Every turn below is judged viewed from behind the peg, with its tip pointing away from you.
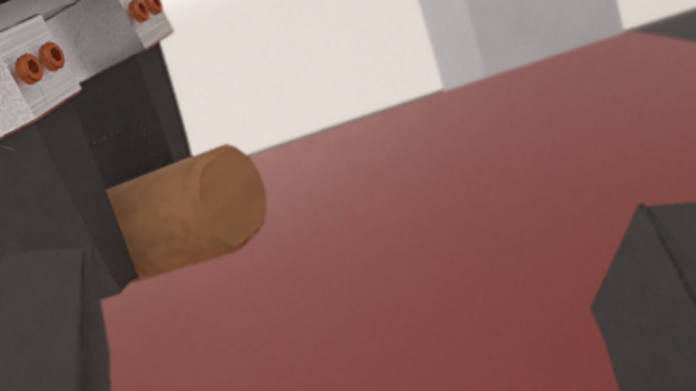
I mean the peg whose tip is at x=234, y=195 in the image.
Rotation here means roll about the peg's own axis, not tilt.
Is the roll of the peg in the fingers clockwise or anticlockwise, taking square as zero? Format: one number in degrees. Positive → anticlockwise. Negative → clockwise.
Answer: 5
